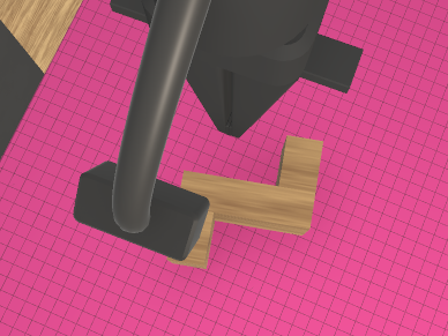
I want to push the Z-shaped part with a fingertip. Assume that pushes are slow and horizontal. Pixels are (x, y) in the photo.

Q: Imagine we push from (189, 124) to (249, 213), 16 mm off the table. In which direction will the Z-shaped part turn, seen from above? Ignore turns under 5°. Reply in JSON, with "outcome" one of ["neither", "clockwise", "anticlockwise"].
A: {"outcome": "anticlockwise"}
